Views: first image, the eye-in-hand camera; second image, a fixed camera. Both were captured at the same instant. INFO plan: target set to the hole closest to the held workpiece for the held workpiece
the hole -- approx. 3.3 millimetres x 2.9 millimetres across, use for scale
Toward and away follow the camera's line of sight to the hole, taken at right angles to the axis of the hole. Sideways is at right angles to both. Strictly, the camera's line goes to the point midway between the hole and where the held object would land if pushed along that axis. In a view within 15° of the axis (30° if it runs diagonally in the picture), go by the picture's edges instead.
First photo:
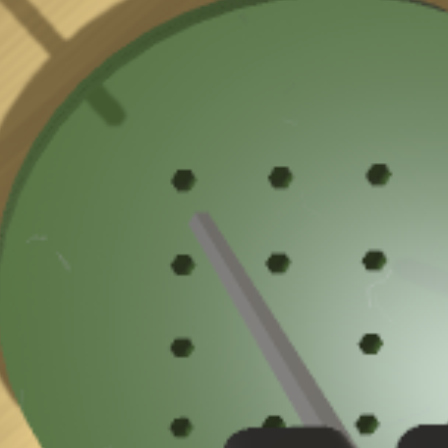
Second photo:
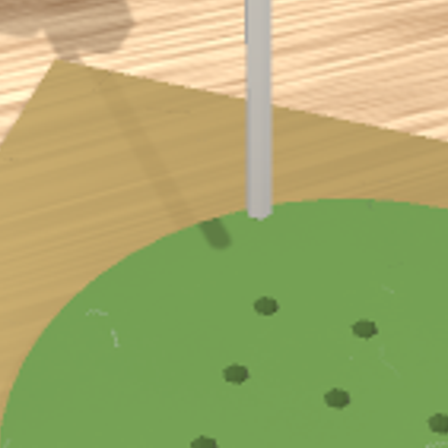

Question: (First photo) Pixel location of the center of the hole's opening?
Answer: (183, 180)

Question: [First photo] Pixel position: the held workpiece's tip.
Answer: (201, 222)

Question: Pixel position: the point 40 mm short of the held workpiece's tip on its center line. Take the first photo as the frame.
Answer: (292, 374)

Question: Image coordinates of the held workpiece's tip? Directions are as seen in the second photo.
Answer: (259, 212)

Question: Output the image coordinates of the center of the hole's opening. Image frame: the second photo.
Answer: (266, 306)

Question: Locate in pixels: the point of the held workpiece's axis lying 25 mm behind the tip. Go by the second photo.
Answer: (258, 38)

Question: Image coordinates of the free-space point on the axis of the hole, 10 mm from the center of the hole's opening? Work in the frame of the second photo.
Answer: (267, 245)

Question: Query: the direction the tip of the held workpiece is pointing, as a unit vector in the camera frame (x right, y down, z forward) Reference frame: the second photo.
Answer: [0.02, 0.85, 0.53]

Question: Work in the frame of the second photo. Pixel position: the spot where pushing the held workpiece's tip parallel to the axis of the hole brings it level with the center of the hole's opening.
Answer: (257, 303)

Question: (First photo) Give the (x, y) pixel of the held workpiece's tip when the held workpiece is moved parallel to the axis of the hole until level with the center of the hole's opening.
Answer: (175, 180)

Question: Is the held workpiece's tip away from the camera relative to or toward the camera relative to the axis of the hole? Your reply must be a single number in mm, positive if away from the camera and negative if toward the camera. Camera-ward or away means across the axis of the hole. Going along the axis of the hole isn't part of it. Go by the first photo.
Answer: -0.6

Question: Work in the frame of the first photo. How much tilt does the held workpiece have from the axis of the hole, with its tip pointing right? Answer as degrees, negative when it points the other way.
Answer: 0

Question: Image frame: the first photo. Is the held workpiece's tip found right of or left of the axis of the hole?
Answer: left

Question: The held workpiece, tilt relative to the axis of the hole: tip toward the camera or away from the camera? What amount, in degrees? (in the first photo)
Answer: away, 3°

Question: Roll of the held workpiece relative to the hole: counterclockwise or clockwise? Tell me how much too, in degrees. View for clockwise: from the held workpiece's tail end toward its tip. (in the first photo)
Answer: Unclear from this view: probably between 20° clockwise and 11° counterclockwise. I'd look again from closer, or from another side.

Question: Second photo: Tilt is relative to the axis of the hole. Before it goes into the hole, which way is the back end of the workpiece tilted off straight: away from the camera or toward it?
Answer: The back end is tilted 3° away from the camera.

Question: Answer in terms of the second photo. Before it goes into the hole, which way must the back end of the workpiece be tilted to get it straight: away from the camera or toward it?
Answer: The back end must be tilted 3° toward the camera.

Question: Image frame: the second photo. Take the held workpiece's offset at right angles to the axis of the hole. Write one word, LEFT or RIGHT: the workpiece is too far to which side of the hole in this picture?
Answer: LEFT

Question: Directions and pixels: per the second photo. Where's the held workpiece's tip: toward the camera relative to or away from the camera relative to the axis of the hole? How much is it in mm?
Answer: away, 0.4 mm
